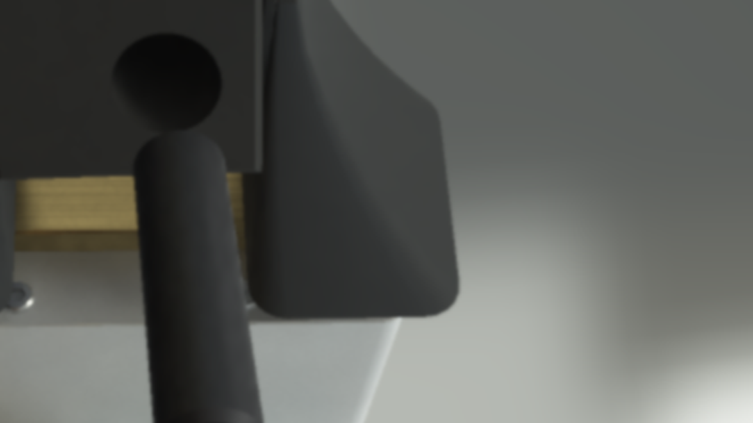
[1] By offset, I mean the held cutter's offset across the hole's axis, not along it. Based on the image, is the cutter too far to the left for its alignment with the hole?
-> No
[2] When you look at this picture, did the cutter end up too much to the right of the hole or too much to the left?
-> right
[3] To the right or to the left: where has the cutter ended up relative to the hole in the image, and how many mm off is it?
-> To the right, 1.1 mm
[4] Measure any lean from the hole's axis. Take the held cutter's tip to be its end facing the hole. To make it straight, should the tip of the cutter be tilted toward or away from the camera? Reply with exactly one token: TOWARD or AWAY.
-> AWAY
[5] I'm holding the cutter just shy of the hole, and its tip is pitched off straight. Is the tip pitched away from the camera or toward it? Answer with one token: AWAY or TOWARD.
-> TOWARD
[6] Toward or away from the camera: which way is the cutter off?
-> Away from the camera
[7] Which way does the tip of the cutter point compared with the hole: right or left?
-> Left
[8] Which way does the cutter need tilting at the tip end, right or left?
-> Right
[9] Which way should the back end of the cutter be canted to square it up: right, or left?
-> It should be canted left.
